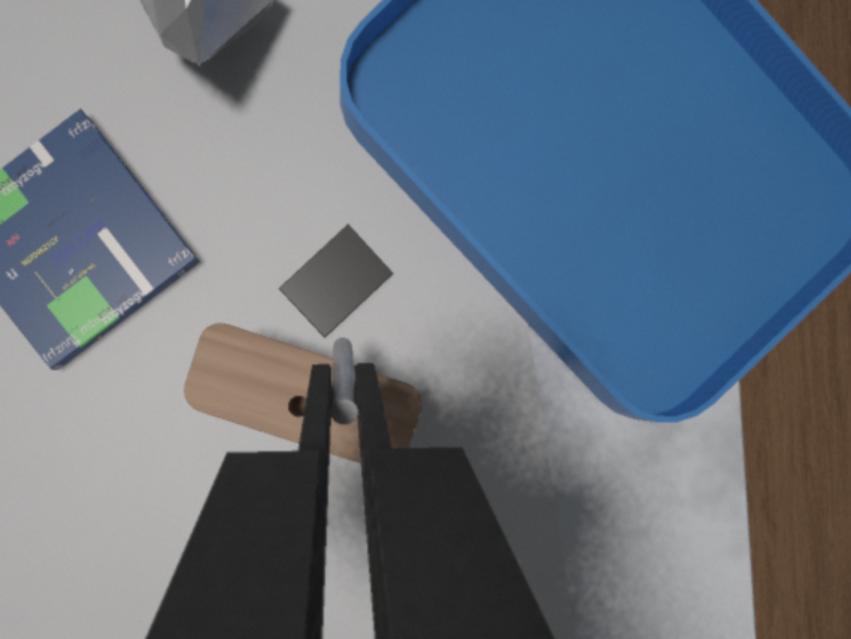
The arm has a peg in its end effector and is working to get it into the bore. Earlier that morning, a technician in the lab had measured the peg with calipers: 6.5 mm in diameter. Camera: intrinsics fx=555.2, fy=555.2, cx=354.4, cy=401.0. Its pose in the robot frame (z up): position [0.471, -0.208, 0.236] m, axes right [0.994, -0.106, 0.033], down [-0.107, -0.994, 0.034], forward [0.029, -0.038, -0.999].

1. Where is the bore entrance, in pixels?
(298, 406)
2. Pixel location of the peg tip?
(342, 346)
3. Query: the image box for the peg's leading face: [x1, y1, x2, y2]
[333, 337, 352, 355]
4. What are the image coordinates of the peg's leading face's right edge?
(352, 346)
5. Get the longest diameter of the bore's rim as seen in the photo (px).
22 px
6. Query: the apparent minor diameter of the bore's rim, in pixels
22 px
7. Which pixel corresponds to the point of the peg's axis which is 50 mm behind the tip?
(343, 397)
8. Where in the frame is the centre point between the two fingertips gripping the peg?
(343, 382)
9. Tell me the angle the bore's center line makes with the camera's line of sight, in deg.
5 deg
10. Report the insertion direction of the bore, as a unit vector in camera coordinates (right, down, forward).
[-0.03, -0.03, 1.00]
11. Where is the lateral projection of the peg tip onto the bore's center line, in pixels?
(298, 406)
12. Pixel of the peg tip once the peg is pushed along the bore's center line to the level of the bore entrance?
(342, 347)
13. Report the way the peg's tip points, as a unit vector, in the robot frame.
[0.04, 0.32, -0.95]
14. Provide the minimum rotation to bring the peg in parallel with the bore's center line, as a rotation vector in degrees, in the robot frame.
[-18, 2, 0]
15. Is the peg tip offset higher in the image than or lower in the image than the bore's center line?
higher
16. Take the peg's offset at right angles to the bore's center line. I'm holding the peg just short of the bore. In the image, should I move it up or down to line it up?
down
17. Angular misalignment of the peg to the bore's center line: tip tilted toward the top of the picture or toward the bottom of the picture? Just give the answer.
up
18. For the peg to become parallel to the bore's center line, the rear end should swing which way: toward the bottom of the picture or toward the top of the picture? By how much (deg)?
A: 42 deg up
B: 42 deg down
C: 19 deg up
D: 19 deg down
C
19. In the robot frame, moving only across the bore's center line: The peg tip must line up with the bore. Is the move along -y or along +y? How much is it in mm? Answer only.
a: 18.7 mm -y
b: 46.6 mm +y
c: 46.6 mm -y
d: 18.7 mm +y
a
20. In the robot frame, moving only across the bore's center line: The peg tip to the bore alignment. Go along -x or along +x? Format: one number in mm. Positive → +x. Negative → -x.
-17.3
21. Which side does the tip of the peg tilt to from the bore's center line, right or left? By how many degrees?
0 deg
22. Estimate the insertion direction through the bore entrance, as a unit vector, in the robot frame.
[0.00, 0.00, -1.00]
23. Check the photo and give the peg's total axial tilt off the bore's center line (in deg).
19 deg
